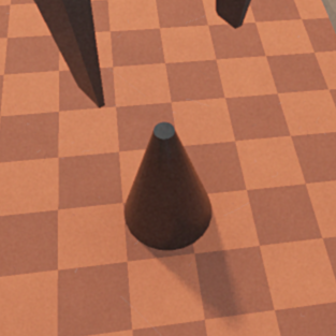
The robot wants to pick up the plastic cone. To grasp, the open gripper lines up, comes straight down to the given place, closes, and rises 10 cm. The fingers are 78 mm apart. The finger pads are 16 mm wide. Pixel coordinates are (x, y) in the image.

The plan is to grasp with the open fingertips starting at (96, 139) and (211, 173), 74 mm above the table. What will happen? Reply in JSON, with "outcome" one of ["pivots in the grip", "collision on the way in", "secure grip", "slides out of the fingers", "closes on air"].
{"outcome": "secure grip"}
